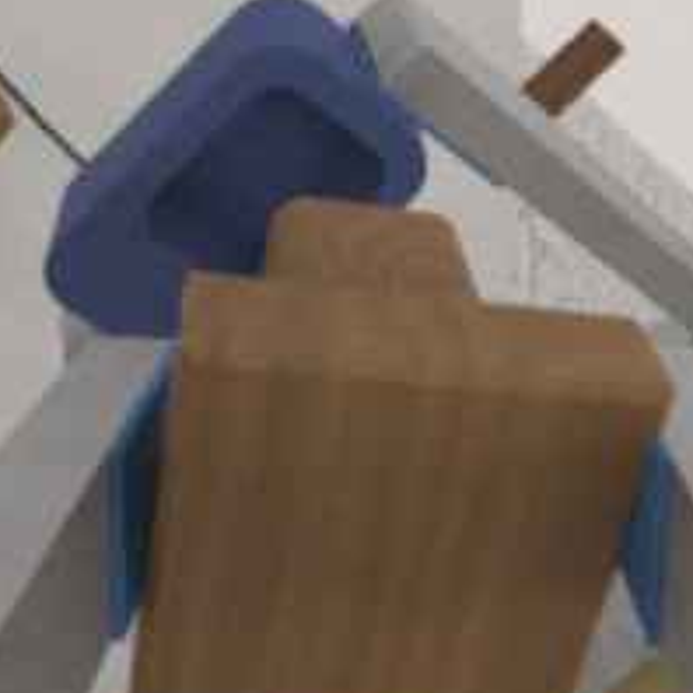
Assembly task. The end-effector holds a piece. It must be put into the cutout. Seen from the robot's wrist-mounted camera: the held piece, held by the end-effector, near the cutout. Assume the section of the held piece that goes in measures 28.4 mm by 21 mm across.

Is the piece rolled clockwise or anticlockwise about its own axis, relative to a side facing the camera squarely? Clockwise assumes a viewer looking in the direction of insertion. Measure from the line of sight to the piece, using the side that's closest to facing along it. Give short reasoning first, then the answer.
Across its leading end, its midline runs from (257, 306) to (437, 324)
Square to the camera, that would run from (257, 332) to (438, 299)
So it's rolled about 19° clockwise
Final answer: Clockwise
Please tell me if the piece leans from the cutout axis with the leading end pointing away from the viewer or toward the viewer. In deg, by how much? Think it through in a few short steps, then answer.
Leading end at (348, 315)
30 mm back along its center line: (378, 489)
If it were straight, that would be at (367, 518)
The difference has a component of 26.8 px toward the viewer
At about 7.75 px/mm, that's 26.8 / 7.75 = 3.5 mm
Its rear end leans asin(3.5 / 30) = 7° that way, so its leading end points away from the viewer
Final answer: 7 deg away
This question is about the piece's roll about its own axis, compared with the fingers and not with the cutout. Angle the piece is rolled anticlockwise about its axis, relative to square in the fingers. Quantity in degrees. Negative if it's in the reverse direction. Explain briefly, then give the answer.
Across its leading end, its midline runs from (257, 306) to (437, 324)
Square in the fingers, that would run from (256, 321) to (439, 310)
So it's rolled about 10° clockwise
Final answer: -10
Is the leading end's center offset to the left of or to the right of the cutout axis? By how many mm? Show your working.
Leading end at (348, 315), cutout at (264, 198)
Gap along the axis ≈ 27.2 mm
Pushed straight in, it lands at (336, 189)
Its miss has a component of 72.6 px to the right
Scale that way ≈ 7.5 px/mm
Offset = 72.6 / 7.5 = 9.7 mm
Final answer: 9.7 mm right
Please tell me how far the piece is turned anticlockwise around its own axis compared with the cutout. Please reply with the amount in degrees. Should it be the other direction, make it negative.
33
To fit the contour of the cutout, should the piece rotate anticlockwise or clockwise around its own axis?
Clockwise
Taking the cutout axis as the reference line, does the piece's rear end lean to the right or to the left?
Right
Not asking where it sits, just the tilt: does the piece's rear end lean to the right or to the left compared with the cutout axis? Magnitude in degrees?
2 deg right
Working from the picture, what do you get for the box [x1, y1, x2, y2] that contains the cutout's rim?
[127, 75, 400, 308]
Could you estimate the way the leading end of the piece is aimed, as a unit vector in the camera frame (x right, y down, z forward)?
[-0.15, -0.39, 0.91]
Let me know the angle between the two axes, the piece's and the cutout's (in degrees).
7
